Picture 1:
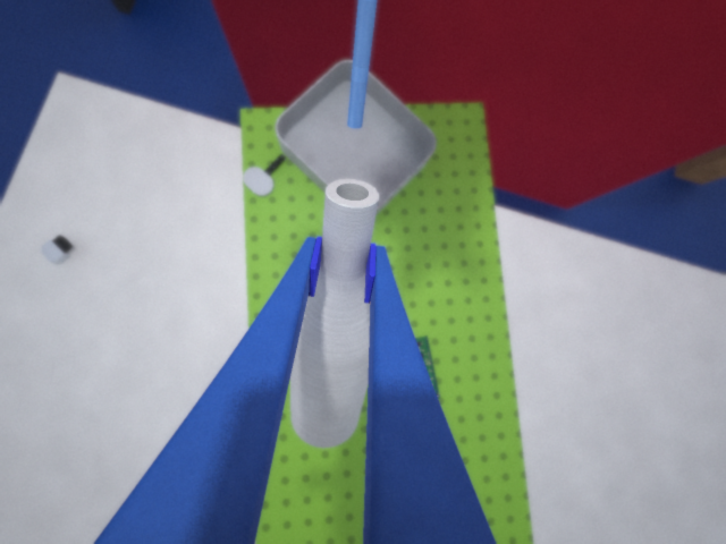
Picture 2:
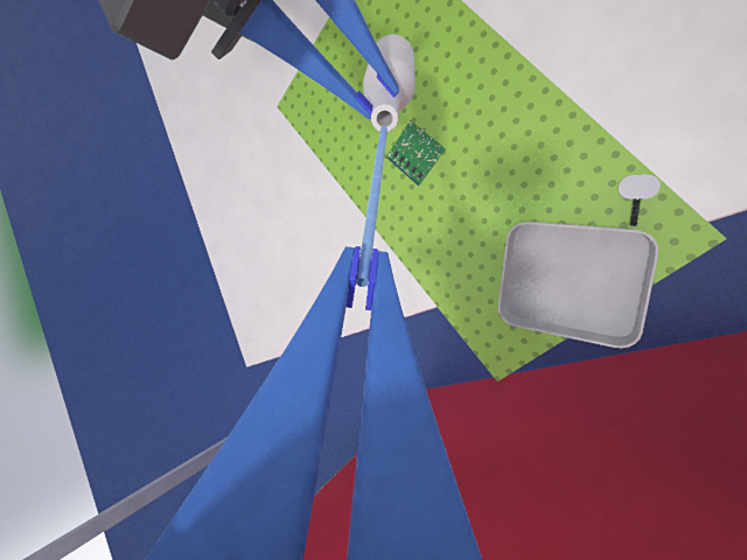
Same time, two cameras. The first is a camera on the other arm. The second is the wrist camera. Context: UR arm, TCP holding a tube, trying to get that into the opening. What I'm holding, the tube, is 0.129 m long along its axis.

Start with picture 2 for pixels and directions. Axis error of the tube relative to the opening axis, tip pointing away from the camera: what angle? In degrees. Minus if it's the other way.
0.9
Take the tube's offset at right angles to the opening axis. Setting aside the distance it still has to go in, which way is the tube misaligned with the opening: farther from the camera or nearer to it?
Nearer
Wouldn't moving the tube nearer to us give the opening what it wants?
No
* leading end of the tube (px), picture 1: (354, 125)
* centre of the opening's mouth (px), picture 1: (352, 191)
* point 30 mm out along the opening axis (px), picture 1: (365, 89)
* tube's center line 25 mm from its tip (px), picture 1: (366, 14)
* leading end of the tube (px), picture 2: (383, 129)
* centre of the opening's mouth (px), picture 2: (384, 118)
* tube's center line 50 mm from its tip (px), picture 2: (378, 168)
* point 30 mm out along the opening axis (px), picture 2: (382, 138)
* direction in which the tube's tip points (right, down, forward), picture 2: [0.08, -0.65, 0.75]
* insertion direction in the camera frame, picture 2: [0.08, -0.67, 0.74]
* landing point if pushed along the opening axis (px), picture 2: (385, 116)
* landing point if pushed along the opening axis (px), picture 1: (347, 192)
